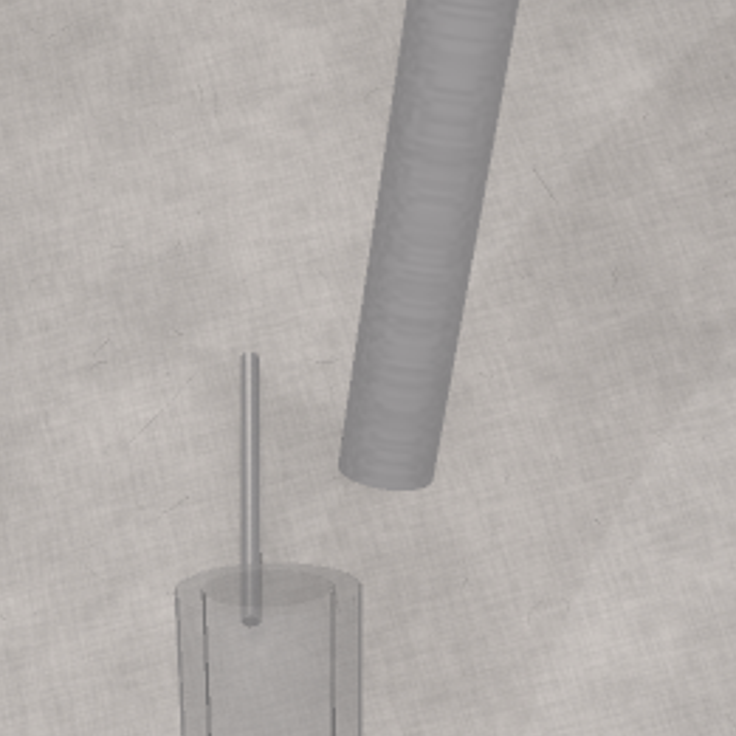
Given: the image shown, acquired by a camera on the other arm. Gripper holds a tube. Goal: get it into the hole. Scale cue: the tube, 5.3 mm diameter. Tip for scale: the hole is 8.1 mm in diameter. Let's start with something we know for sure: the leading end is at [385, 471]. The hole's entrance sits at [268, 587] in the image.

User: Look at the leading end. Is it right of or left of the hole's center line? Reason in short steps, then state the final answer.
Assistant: Leading end at [385, 471], hole at [268, 587]
Gap along the axis ≈ 8.8 mm
Pushed straight in, it lands at [384, 626]
Its miss has a component of 116.0 px right
Scale that way ≈ 16.93 px/mm
Offset = 116.0 / 16.93 = 6.9 mm
Answer: Right
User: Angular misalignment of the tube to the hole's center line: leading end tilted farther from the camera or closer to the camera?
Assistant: Farther
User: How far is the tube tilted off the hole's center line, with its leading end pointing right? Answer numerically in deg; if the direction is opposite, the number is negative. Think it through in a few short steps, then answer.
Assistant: Leading end at [385, 471]
20 mm back along its center line: [450, 77]
If it were straight, that would be at [388, 68]
The difference has a component of 59.3 px right
At about 20.4 px/mm, that's 59.3 / 20.4 = 2.9 mm
Its rear end leans asin(2.9 / 20) = 8° that way, so its leading end points left
Answer: -8
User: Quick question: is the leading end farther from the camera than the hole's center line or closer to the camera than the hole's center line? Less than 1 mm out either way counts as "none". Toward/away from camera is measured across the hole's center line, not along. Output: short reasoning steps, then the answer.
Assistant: Leading end at [385, 471], hole at [268, 587]
Gap along the axis ≈ 8.8 mm
Pushed straight in, it lands at [384, 626]
Its miss has a component of 40.7 px closer to the camera
Scale that way ≈ 4.97 px/mm
Offset = 40.7 / 4.97 = 8.2 mm
Answer: Closer
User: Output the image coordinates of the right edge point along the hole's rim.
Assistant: [333, 586]
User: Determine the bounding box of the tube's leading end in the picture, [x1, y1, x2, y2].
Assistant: [338, 453, 433, 490]
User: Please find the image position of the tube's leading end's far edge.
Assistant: [385, 454]
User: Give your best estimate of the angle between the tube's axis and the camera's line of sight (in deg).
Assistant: 70 deg
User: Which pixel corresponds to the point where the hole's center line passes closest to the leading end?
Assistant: [264, 442]
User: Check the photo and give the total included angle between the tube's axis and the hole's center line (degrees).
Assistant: 12 deg
